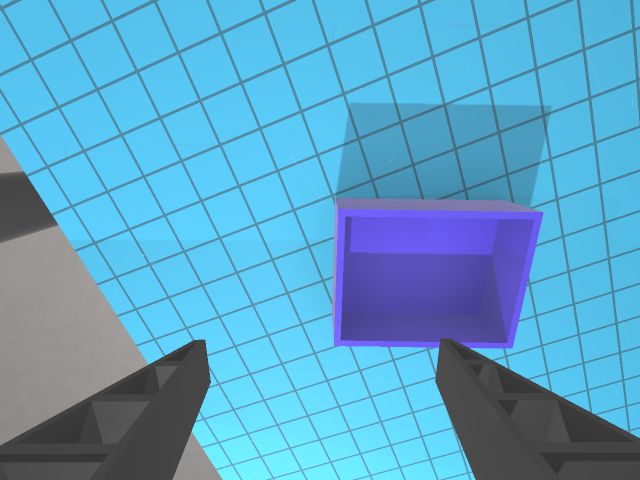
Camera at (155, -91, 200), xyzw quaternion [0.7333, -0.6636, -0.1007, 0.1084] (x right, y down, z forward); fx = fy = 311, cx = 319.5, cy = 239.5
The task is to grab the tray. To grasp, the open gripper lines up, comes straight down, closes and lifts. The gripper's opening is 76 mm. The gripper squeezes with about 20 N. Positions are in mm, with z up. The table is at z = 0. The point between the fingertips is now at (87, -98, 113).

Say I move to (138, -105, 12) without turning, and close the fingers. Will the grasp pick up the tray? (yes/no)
no
